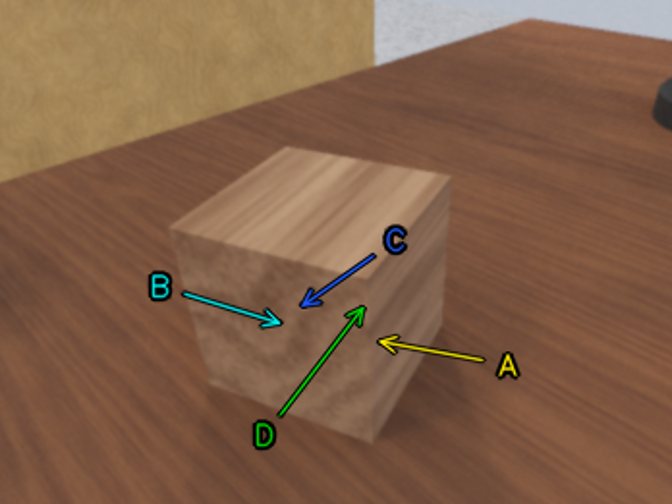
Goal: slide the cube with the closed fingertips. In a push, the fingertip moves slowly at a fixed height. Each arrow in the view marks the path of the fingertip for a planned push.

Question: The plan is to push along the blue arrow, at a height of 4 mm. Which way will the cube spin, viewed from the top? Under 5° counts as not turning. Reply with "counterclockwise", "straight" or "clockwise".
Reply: counterclockwise
